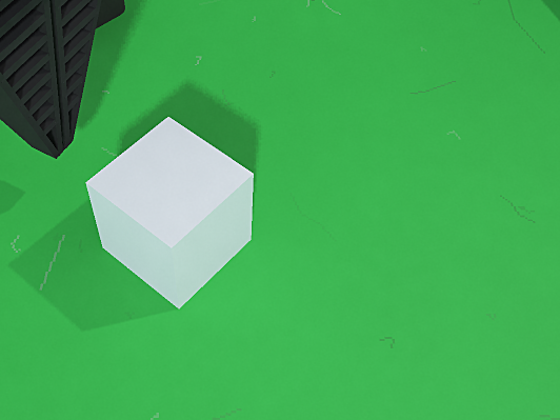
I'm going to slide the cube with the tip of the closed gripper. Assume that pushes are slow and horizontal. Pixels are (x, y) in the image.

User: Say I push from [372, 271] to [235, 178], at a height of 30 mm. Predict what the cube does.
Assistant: It slides, and turns counterclockwise by about 20° (seen from above).
